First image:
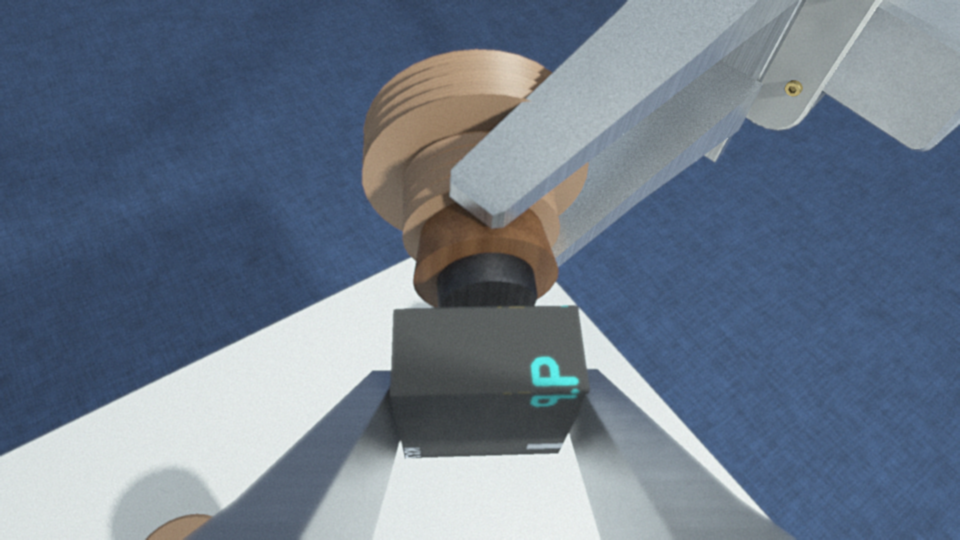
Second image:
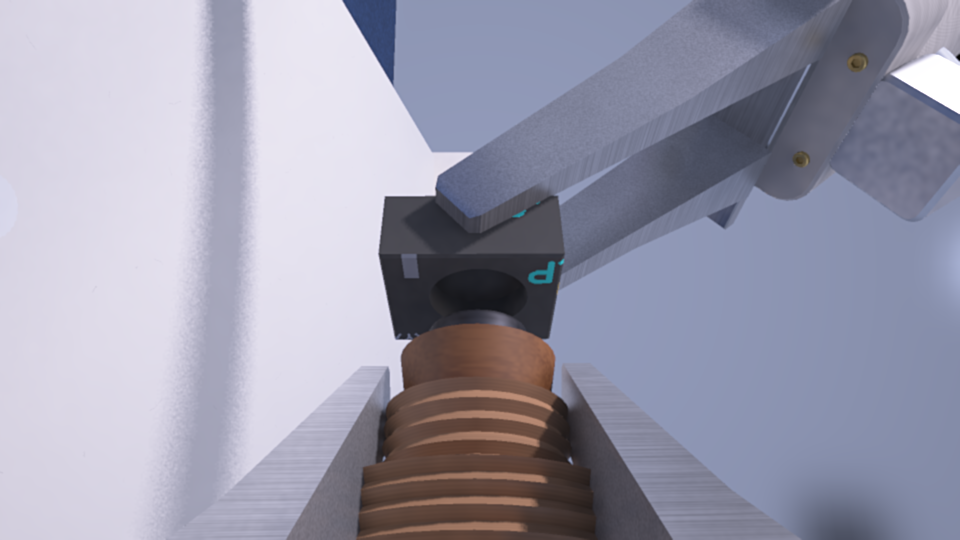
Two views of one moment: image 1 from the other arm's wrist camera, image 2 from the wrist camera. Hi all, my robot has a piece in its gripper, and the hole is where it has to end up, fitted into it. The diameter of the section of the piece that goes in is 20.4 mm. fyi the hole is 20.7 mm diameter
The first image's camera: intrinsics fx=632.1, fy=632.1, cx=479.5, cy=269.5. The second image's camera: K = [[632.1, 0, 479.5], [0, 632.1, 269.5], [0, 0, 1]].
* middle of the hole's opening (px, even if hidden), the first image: [490, 345]
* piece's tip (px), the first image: [488, 306]
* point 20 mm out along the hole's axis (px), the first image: [485, 259]
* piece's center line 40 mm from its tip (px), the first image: [474, 159]
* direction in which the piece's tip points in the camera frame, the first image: [0.08, 0.84, -0.54]
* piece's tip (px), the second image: [478, 334]
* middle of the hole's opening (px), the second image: [478, 298]
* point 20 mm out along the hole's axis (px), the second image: [479, 384]
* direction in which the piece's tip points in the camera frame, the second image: [0.01, -0.82, 0.57]
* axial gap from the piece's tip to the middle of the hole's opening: 8.9 mm
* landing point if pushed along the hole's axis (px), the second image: [477, 298]
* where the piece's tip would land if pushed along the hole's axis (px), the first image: [490, 346]
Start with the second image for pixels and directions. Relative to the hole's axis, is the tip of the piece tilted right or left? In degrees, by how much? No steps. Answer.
right, 1°
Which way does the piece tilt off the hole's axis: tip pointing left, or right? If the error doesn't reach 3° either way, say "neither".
neither
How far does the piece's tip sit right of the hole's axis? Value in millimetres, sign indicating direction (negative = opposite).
-0.2
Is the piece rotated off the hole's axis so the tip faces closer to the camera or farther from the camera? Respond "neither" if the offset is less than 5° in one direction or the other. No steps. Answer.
neither
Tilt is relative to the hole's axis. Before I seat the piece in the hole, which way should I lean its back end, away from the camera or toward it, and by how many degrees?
Toward the camera, by 2 degrees.
